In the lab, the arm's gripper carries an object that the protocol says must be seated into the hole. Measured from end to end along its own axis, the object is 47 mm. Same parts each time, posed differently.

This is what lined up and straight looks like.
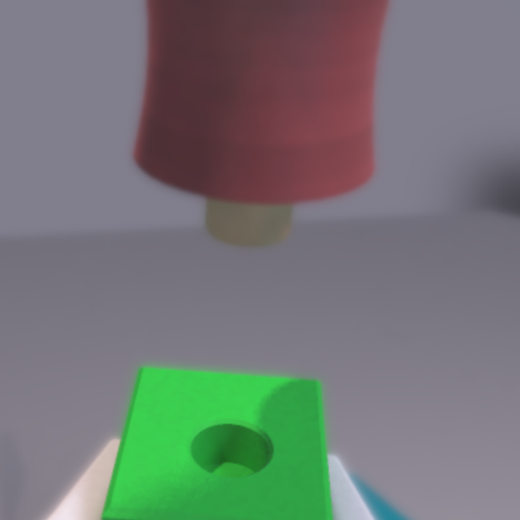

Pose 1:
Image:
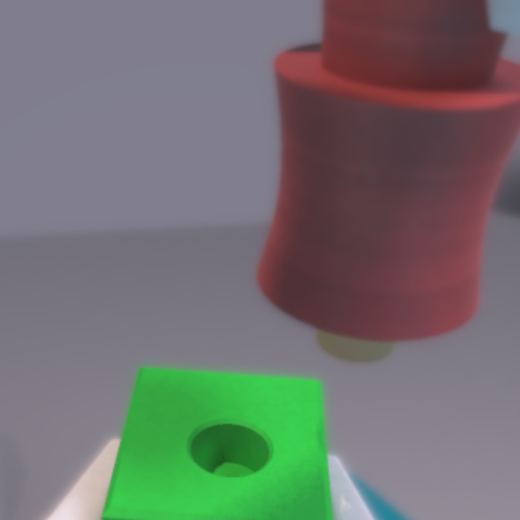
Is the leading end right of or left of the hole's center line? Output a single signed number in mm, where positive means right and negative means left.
8.1
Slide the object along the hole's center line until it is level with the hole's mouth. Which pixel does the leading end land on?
(331, 457)

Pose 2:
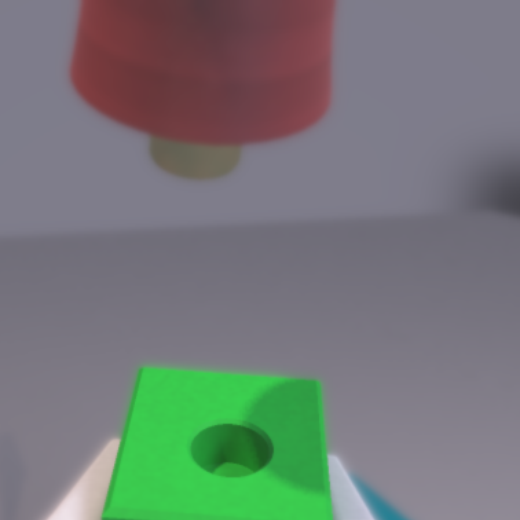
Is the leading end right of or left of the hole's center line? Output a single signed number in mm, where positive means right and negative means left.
-3.5
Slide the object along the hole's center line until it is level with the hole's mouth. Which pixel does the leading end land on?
(186, 445)

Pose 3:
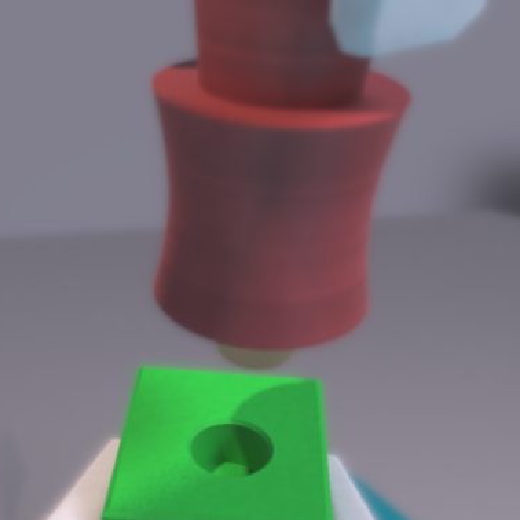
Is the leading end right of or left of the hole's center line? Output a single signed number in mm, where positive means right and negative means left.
1.2
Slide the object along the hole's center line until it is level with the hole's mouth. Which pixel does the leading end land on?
(245, 449)
